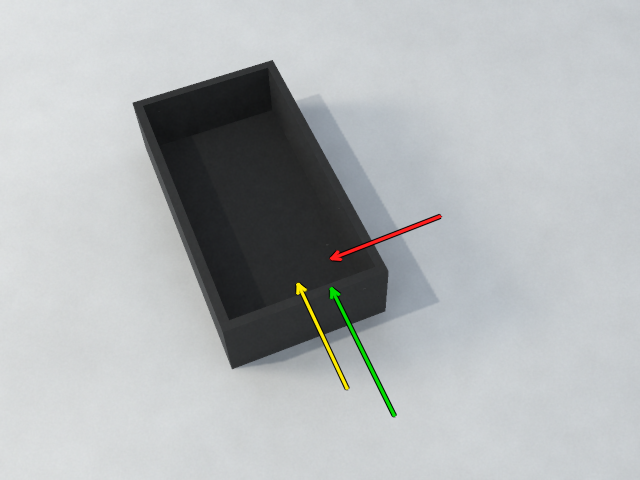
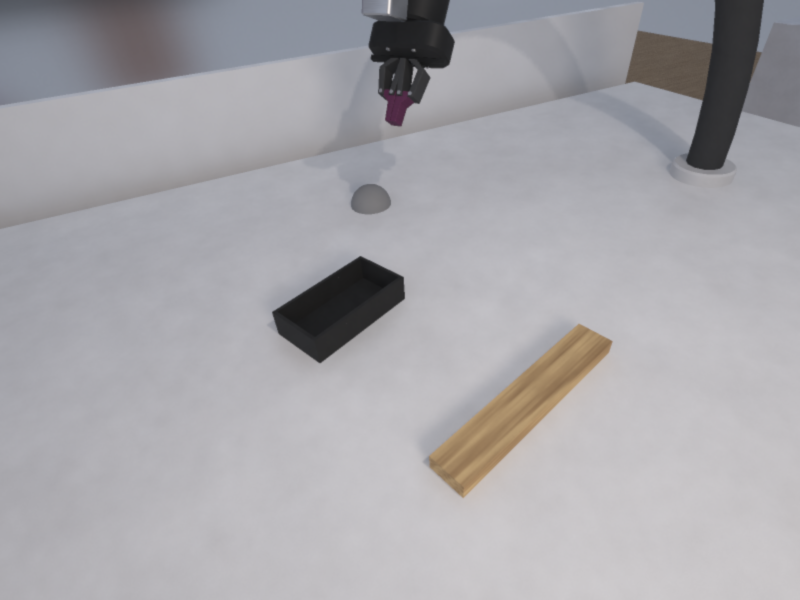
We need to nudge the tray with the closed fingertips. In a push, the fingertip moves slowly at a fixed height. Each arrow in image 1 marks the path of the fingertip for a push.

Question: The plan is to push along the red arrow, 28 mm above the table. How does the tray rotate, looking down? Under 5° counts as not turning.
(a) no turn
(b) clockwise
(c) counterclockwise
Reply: b
